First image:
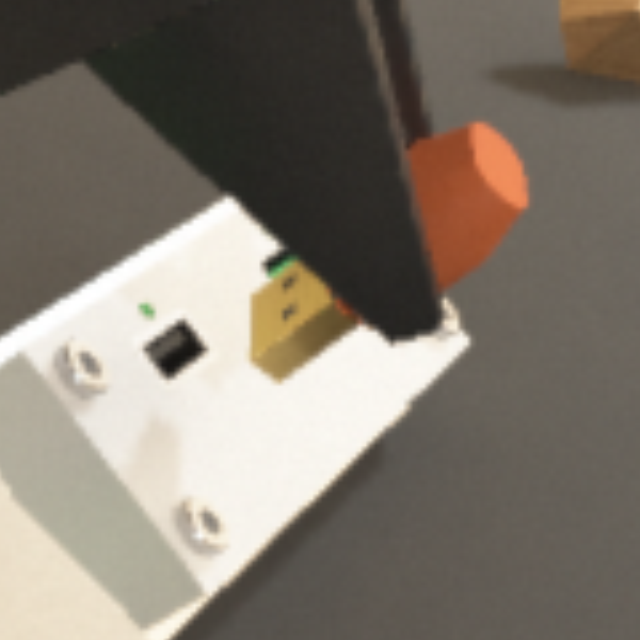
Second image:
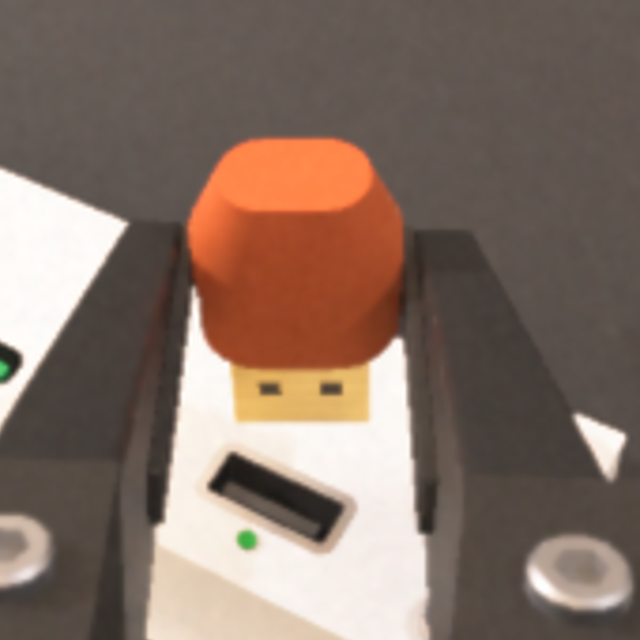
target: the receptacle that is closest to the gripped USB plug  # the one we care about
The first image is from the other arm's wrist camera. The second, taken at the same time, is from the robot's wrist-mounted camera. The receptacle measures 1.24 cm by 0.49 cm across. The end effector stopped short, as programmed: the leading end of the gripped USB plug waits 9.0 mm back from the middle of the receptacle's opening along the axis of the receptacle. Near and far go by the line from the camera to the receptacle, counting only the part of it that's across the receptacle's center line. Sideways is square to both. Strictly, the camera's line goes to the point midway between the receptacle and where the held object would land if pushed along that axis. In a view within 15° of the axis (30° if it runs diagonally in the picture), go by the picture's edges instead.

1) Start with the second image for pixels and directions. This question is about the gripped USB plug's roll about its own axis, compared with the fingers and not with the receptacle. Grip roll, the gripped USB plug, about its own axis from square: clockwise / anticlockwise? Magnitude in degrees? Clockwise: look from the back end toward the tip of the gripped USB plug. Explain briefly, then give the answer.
Across its tip, its midline runs from (235, 404) to (369, 403)
Square in the fingers, that would run from (235, 403) to (369, 404)
So it's rolled about 1° anticlockwise
Answer: Anticlockwise, 1°
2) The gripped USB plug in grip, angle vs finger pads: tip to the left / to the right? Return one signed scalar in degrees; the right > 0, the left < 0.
2
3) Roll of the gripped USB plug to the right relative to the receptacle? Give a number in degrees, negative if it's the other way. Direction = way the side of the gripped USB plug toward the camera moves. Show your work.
Across its tip, its midline runs from (235, 404) to (369, 403)
Matched to the receptacle, that would run from (244, 378) to (362, 430)
So it's rolled about 28° to the right
Answer: 28
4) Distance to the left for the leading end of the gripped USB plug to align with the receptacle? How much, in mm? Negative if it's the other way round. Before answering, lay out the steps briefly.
Tip at (302, 404), receptacle at (275, 497)
Gap along the axis ≈ 9.0 mm
Pushed straight in, it lands at (302, 460)
Its miss has a component of 27.0 px to the right
Scale that way ≈ 10.81 px/mm
Offset = 27.0 / 10.81 = 2.5 mm
Answer: 2.5
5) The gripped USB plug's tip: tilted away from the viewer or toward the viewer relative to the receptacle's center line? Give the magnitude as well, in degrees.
Away, 1°
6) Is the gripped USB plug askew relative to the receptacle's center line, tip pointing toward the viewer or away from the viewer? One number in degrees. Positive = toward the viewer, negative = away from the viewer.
-1
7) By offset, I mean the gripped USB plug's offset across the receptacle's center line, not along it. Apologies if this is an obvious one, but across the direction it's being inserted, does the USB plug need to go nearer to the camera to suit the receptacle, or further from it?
nearer
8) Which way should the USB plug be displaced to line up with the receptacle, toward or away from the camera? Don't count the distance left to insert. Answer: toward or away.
toward
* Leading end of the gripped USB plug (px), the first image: (263, 340)
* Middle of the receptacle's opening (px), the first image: (175, 349)
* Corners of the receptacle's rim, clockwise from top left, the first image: (138, 347), (183, 316), (210, 350), (166, 383)
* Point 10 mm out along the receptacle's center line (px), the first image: (244, 299)
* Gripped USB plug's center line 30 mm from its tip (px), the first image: (495, 167)
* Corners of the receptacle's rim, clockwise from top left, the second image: (230, 449), (347, 505), (322, 546), (204, 488)
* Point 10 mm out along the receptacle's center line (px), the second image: (274, 435)
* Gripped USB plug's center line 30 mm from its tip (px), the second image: (294, 178)
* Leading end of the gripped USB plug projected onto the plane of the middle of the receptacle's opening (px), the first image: (200, 384)
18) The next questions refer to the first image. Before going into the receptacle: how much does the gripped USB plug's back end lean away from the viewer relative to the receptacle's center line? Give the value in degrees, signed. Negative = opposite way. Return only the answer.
1
